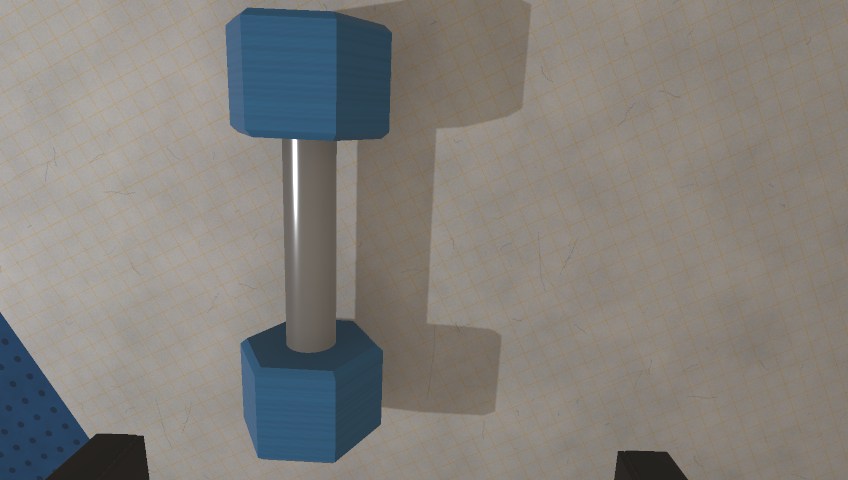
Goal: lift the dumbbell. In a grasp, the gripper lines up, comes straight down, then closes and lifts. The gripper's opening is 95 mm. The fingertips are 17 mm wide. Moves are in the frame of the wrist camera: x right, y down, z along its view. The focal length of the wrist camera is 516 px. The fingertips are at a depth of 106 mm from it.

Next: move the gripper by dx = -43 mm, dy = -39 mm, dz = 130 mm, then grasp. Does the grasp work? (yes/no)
no

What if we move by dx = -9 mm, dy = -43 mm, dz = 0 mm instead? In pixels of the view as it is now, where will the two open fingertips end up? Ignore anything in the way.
(106, 261) and (569, 273)

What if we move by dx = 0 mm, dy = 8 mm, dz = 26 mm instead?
(203, 456) and (575, 468)

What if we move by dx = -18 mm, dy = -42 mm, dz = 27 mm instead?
(136, 260) and (504, 269)
